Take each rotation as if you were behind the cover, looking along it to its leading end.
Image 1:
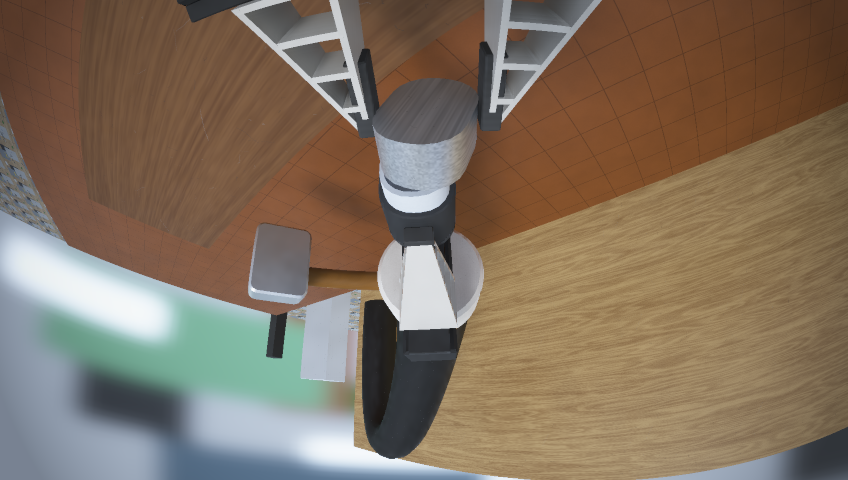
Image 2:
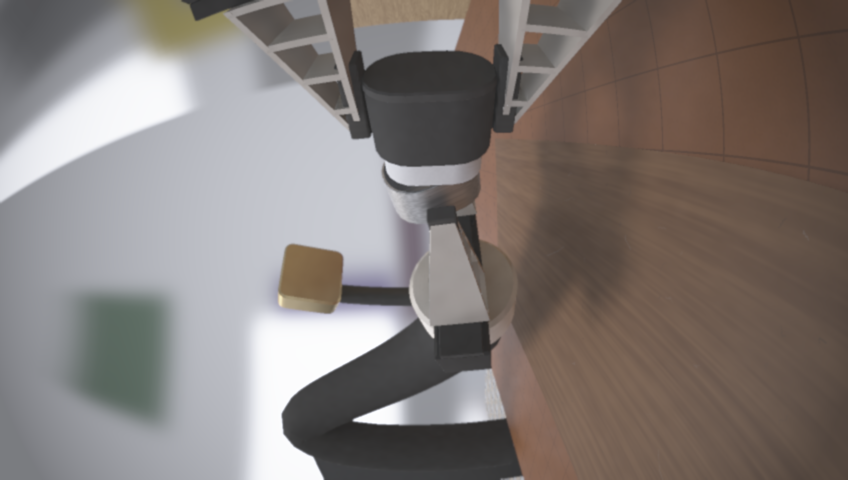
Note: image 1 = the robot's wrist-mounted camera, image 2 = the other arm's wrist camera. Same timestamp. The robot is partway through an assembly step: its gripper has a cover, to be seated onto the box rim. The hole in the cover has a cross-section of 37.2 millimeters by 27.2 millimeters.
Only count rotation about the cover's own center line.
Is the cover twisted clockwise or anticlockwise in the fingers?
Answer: clockwise
